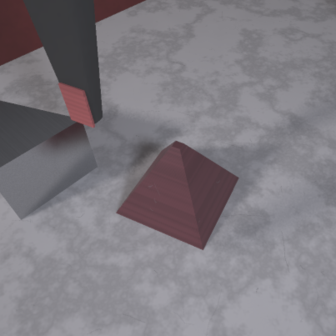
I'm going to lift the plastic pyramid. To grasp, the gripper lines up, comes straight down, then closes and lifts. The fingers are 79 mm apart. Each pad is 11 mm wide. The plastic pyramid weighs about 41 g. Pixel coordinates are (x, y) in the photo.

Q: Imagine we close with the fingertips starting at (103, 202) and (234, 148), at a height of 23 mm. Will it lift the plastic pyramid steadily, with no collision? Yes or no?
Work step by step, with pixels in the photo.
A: Way in: clear.
The fingers overlap it by 19 mm from their tips.
They meet a corner or a slope.
That's too steep for friction to hold.
Answer: No
